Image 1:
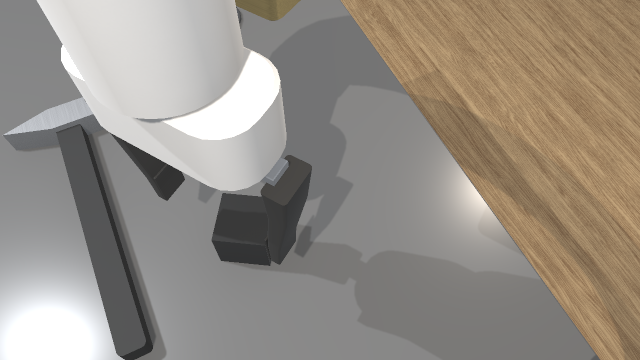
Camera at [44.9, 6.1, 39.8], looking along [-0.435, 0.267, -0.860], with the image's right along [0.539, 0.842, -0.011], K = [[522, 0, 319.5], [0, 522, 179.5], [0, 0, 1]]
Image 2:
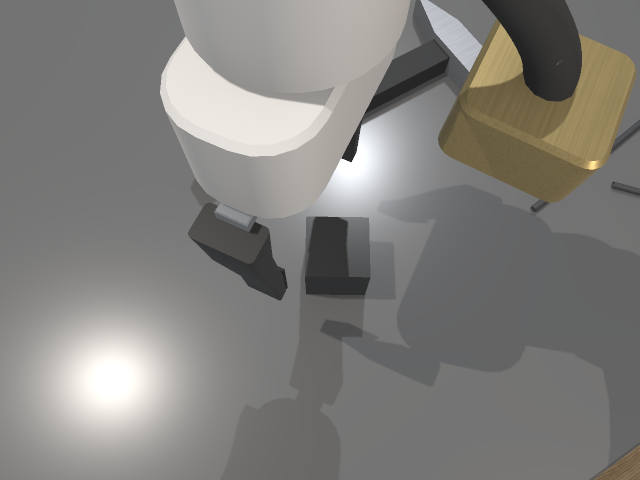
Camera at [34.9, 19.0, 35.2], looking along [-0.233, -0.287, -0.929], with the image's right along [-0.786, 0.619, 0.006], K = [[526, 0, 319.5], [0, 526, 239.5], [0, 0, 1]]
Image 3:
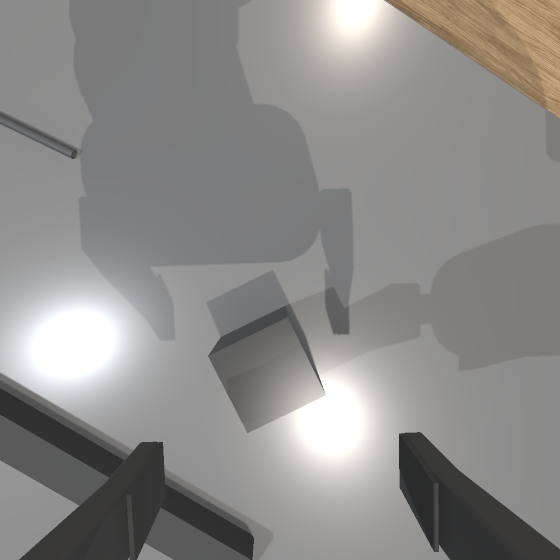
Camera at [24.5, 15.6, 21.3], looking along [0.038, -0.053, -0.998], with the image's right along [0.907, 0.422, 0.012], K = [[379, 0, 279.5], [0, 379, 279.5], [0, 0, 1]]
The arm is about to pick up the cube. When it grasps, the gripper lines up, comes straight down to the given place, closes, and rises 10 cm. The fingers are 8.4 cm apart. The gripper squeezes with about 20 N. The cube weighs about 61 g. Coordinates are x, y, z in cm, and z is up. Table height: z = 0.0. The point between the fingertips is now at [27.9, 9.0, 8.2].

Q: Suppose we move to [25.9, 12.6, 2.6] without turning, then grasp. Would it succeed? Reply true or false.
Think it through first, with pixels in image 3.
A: Open fingertips: [192, 324] and [360, 319]
Their height above the table: 2.6 cm
Way in: clear.
The fingers overlap it by 1.5 cm from their tips.
They meet a corner or a slope.
That's too steep for friction to hold.
Answer: false

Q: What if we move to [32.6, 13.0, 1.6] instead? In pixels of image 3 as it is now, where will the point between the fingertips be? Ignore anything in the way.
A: [393, 364]

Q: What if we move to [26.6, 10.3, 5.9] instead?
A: [267, 392]
